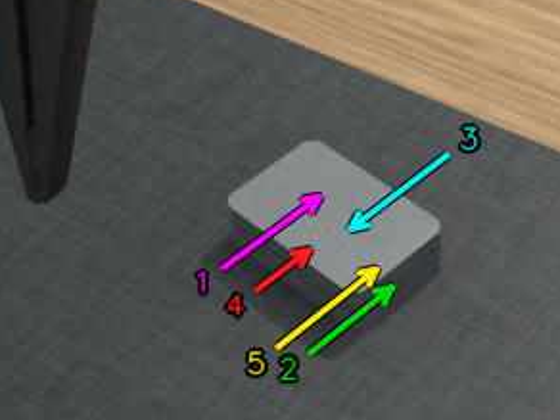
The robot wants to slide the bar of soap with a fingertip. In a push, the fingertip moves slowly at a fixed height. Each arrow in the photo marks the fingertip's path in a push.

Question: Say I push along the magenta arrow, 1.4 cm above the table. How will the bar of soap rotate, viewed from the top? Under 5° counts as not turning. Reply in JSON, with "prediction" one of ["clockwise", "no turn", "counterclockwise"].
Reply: {"prediction": "clockwise"}
